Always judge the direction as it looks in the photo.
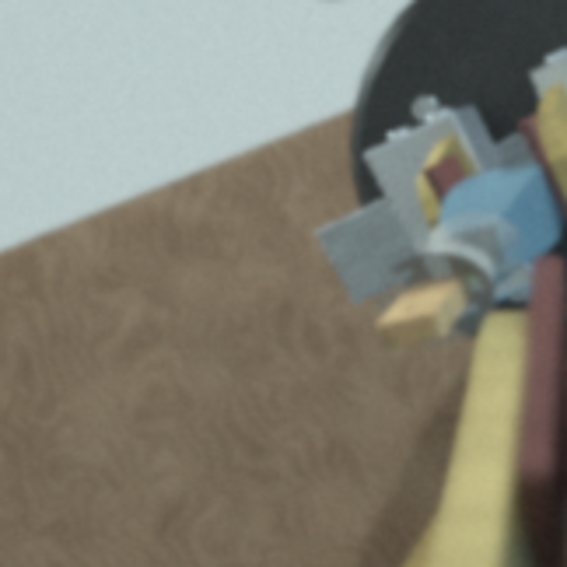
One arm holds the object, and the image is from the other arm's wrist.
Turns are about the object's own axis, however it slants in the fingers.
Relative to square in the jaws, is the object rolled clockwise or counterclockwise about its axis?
Clockwise
